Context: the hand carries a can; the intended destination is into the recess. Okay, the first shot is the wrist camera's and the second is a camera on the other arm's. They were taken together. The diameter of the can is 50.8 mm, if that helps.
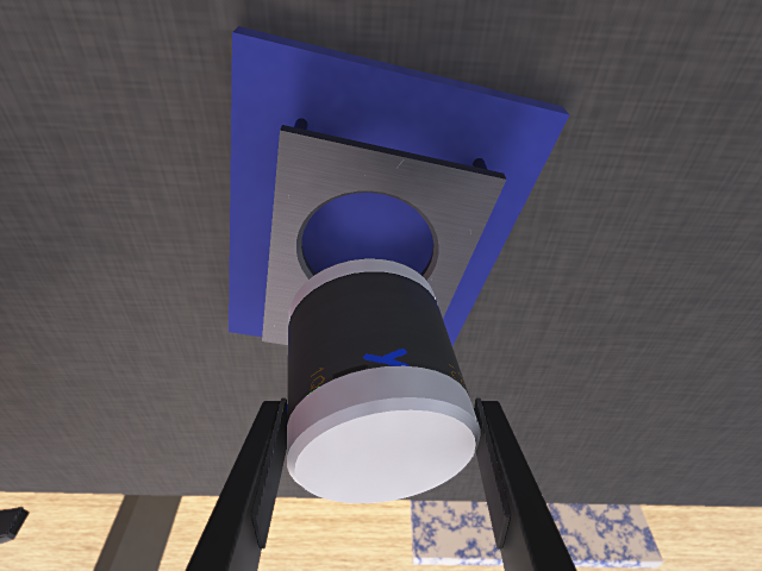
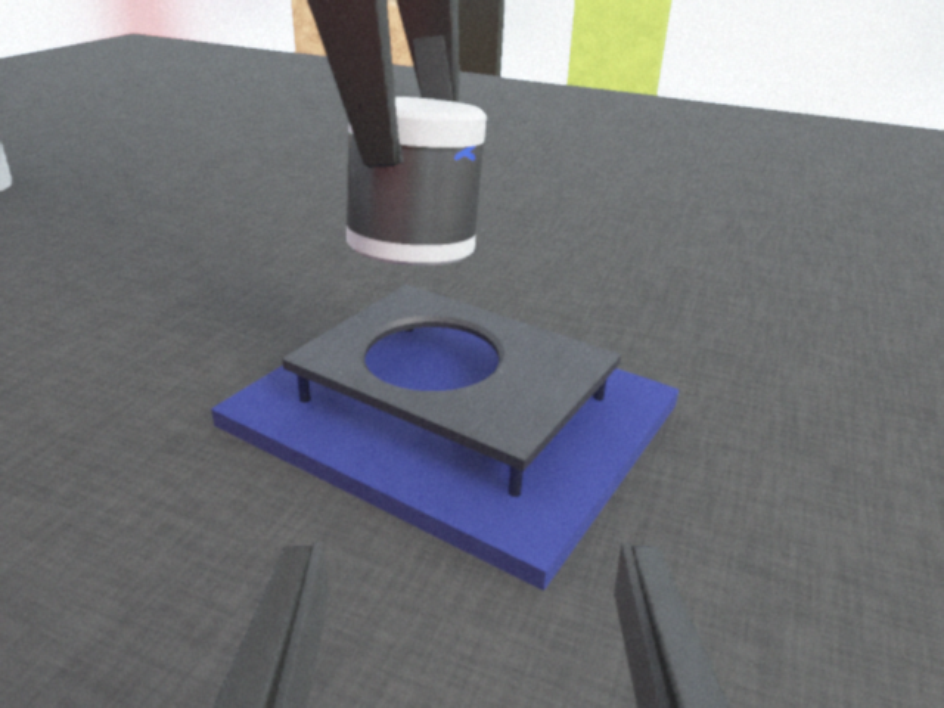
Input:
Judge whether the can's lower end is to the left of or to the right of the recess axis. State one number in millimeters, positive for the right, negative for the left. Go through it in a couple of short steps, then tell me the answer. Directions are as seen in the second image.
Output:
Leading end at (410,247), recess at (432,350)
Gap along the axis ≈ 46.2 mm
Pushed straight in, it lands at (411,346)
Its miss has a component of 20.8 px to the left
Scale that way ≈ 2.33 px/mm
Offset = 20.8 / 2.33 = 8.9 mm
So: -8.9
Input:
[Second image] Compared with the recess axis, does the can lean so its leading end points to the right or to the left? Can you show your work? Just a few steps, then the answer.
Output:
Leading end at (410,247)
50 mm back along its center line: (417,118)
If it were straight, that would be at (409,121)
The difference has a component of 7.9 px to the right
At about 2.71 px/mm, that's 7.9 / 2.71 = 2.9 mm
Its back end leans asin(2.9 / 50) = 3° that way, so its leading end points to the left
So: Left
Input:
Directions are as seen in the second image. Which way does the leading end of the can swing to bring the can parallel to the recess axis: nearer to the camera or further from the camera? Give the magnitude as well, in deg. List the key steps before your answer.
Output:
If it were straight, the can would be seen about 66° from end-on
It's seen about 74° from end-on
Its back end leans 74 - 66 = 8° further from the camera, so its leading end points nearer to the camera
So: 8° further
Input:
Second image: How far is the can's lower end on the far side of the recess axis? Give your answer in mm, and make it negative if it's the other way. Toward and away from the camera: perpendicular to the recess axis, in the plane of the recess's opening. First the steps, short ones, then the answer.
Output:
The second image: leading end at (410,247), recess at (432,350)
The first image: leading end at (362,313), recess at (367,253)
Let g be the gap along the axis, d the offset away from the second image's camera, and s the offset to the right in the second image
s ≈ -8.9 mm
In the second image it looks 41.1 mm out along the axis: 0.85 g + 0.52 d + 0.01 s = 41.1
In the first image it looks -0.9 mm across the axis (right is positive): 0.9 d + 0.43 s = -0.9
Solving: g = 46.5 mm, d = 3.3 mm
So: 3.3
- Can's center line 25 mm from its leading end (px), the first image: (372,370)
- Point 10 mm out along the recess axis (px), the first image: (367,268)
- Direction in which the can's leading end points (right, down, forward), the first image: [-0.14, -0.66, 0.74]
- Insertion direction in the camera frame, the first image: [0.00, -0.66, 0.75]
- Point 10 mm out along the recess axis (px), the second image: (432,330)
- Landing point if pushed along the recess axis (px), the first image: (366,235)
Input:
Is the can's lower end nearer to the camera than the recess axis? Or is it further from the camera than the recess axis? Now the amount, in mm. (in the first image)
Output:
9.5 mm nearer
